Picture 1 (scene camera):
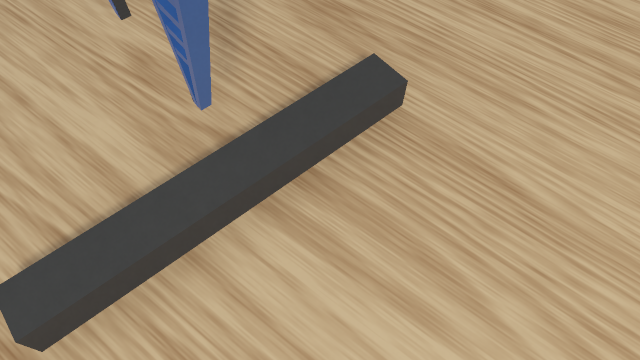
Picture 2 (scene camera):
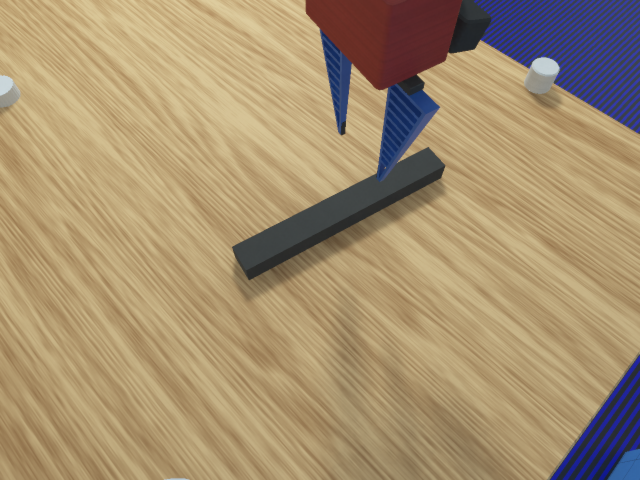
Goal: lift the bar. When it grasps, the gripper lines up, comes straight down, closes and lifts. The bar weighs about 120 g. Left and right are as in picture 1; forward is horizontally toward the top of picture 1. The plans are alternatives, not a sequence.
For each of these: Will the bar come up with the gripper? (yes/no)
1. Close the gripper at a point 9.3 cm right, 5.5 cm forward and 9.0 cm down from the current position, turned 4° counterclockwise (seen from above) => yes
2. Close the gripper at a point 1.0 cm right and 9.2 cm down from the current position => yes
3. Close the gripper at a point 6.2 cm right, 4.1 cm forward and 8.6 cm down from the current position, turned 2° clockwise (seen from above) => yes
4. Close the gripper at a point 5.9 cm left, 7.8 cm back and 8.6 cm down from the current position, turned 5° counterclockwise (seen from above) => no
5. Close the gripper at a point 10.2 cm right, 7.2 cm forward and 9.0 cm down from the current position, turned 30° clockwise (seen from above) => no
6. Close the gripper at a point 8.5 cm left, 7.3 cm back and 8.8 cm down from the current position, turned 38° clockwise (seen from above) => no
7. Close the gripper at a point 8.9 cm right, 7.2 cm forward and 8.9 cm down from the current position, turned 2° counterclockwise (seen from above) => yes
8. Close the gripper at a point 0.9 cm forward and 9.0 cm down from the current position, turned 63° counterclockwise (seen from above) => no
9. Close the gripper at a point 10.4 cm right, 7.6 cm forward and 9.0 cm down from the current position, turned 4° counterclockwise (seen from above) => no
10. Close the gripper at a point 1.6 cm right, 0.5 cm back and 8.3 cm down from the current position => yes
